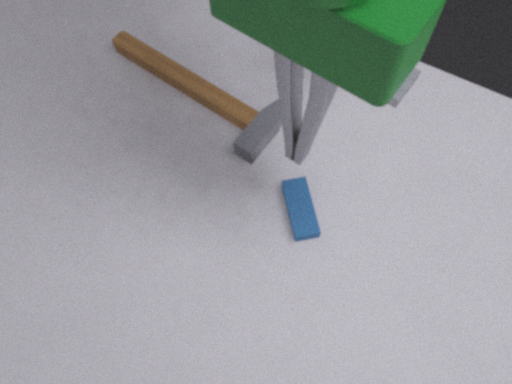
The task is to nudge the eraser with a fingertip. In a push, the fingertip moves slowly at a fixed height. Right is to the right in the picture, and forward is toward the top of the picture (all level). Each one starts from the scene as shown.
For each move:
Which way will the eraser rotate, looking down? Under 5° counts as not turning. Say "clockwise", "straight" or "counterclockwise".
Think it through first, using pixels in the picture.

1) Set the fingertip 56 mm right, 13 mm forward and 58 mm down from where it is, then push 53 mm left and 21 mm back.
Center of mass: (300, 208)
Path: (355, 174) to (296, 196)
Looking along the push, its line passes 12 mm right of the center of mass.
Pushing on the right turns it counterclockwise.
Answer: counterclockwise

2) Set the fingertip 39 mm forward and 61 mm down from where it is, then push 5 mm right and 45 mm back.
Center of mass: (300, 208)
Path: (291, 151) to (298, 194)
The line of the push goes through the center of mass.
That leaves almost no lever to turn it.
Answer: straight

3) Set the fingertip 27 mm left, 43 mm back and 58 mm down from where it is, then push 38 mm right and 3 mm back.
Center of mass: (300, 208)
Path: (262, 233) to (307, 236)
Looking along the push, its line passes 26 mm right of the center of mass.
Pushing on the right turns it counterclockwise.
Answer: counterclockwise

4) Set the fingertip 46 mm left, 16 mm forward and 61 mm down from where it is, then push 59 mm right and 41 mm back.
Center of mass: (300, 208)
Path: (241, 173) to (308, 214)
The line of the push goes through the center of mass.
The fingertip meets that side 46° from head-on, so it slides along it, and the force ends up left of the center of mass.
That turns it clockwise.
Answer: clockwise

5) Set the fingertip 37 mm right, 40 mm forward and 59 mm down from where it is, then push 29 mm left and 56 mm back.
Center of mass: (300, 208)
Path: (331, 148) to (302, 204)
The line of the push goes through the center of mass.
The fingertip meets that side 52° from head-on, so it slides along it, and the force ends up right of the center of mass.
That turns it counterclockwise.
Answer: counterclockwise
